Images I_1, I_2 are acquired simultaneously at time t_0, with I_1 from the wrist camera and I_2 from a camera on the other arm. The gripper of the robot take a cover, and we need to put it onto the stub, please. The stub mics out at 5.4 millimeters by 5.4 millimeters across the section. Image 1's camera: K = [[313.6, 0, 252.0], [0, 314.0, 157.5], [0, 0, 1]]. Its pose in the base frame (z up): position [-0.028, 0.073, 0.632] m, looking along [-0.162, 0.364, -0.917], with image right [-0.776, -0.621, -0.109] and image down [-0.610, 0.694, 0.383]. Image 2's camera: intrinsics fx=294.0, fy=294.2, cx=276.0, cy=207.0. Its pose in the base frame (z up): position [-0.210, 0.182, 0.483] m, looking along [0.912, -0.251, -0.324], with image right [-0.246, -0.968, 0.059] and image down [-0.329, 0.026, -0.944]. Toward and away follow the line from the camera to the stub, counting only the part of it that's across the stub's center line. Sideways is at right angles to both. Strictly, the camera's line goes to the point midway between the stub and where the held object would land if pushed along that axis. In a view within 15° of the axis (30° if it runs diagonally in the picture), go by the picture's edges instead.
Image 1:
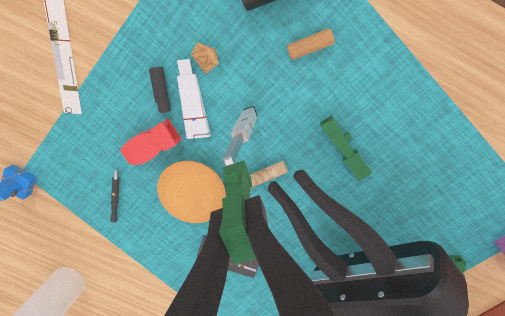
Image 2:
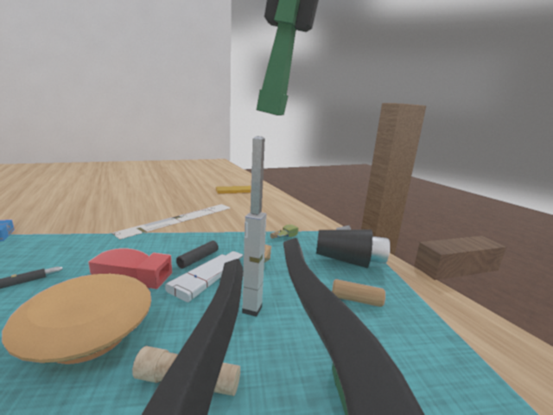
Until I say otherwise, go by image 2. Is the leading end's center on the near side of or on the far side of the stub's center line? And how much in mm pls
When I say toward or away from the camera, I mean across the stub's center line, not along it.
5.3 mm to the near side
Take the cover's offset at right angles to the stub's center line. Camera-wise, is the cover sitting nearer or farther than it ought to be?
nearer
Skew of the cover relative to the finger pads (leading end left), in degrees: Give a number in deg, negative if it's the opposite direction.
0.0
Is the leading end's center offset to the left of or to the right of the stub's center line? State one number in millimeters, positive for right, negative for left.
5.5
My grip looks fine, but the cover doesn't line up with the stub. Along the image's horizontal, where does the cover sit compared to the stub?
To the right of it.
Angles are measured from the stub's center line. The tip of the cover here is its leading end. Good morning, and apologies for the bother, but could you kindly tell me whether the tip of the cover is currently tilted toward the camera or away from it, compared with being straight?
Away
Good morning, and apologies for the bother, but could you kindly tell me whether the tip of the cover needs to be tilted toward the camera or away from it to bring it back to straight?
Toward
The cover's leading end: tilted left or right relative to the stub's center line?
Left
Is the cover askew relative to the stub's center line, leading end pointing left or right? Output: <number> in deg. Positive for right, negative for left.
-8.7
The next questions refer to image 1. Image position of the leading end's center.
(237, 173)
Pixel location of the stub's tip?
(227, 162)
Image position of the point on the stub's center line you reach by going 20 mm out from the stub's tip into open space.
(220, 177)
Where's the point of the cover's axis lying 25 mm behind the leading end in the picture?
(237, 194)
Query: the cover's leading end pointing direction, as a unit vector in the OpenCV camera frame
[-0.05, -0.34, 0.94]
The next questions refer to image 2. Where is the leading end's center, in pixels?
(270, 113)
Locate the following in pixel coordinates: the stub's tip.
(259, 136)
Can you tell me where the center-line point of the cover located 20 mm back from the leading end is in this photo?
(278, 71)
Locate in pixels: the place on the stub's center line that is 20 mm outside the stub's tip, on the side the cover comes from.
(260, 97)
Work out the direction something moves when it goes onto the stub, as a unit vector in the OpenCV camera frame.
[-0.06, 0.94, 0.32]
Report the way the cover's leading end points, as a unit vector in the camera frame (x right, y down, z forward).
[-0.21, 0.90, 0.37]
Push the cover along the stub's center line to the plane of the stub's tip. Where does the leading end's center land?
(269, 137)
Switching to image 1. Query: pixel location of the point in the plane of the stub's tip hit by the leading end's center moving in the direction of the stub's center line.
(240, 164)
